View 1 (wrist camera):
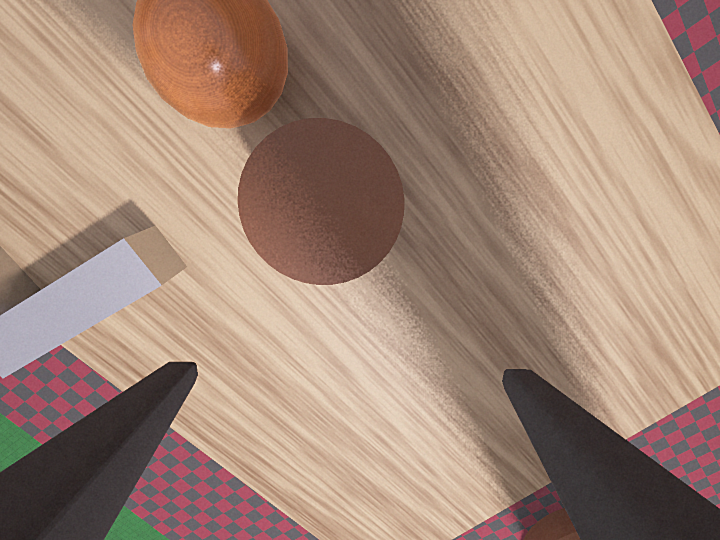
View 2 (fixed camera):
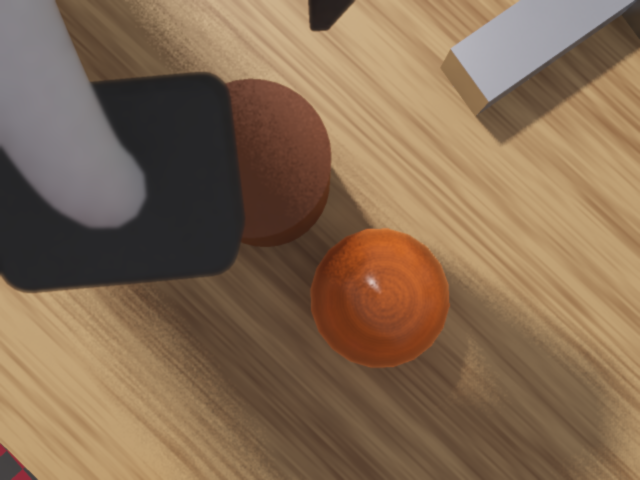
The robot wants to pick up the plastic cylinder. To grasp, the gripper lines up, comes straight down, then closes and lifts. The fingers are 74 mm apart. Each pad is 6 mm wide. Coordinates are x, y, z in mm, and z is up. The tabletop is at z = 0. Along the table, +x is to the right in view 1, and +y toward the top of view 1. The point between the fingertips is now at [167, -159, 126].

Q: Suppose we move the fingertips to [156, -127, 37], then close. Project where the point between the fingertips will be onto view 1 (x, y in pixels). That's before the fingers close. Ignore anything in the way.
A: [329, 191]

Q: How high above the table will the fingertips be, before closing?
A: 37 mm

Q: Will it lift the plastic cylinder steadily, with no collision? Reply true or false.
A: true

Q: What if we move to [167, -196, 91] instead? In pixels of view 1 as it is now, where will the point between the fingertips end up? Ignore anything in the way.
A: [353, 400]

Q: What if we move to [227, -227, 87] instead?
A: [502, 455]

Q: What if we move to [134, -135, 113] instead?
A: [220, 260]

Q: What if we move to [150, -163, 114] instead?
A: [290, 358]

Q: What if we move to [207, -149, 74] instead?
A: [460, 263]

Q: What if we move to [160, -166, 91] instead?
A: [332, 327]

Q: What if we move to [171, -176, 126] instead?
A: [368, 429]
